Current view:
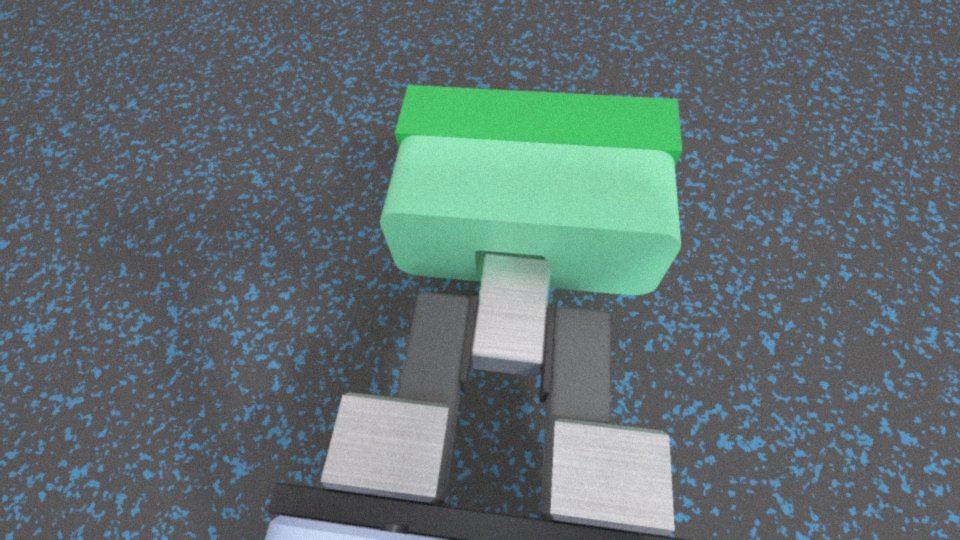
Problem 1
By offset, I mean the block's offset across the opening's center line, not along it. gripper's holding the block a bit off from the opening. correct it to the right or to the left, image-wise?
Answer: to the left
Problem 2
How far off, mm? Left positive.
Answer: -2.1 mm
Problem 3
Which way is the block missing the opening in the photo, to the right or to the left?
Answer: It's missing it to the right.
